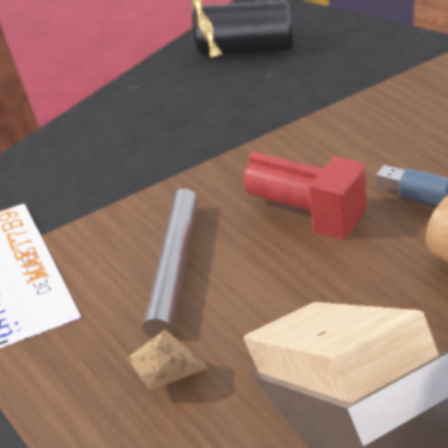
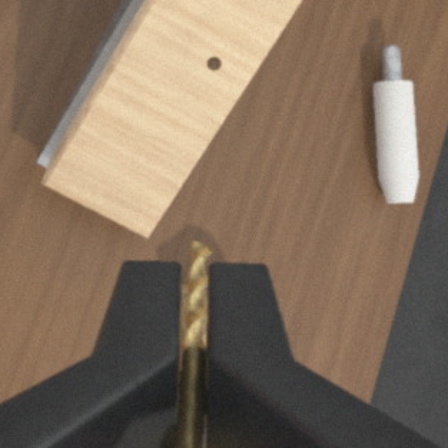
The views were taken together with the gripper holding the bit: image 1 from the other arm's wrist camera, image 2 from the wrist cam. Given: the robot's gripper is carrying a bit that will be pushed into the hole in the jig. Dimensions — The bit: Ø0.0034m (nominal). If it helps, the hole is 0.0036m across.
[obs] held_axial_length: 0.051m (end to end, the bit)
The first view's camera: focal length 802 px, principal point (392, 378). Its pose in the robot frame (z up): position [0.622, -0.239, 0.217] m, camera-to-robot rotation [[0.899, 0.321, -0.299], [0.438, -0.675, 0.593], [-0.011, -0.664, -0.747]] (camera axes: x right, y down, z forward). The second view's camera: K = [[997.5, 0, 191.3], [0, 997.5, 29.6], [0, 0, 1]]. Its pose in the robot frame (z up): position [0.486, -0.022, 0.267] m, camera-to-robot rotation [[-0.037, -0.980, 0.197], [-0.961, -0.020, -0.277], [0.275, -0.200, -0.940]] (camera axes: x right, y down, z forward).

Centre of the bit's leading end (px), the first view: (216, 55)
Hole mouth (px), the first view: (321, 333)
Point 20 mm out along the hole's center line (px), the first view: (296, 273)
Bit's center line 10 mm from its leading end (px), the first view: (202, 18)
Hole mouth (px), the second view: (214, 63)
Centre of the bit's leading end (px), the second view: (200, 247)
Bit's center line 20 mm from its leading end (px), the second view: (196, 320)
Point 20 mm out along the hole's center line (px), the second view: (214, 96)
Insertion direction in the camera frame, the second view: [0.02, -0.32, 0.95]
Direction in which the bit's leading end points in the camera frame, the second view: [0.04, -0.30, 0.95]
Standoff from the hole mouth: 83.9 mm
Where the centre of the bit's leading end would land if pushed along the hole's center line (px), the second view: (203, 61)
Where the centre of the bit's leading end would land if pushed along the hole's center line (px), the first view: (327, 329)
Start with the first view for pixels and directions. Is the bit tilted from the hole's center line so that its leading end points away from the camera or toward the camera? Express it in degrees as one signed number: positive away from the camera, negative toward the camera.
0
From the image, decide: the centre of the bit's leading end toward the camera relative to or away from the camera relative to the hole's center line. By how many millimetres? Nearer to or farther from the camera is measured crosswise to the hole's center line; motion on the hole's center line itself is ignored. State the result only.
1.7 mm away
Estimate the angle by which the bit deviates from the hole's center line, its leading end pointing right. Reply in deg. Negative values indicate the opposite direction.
-2
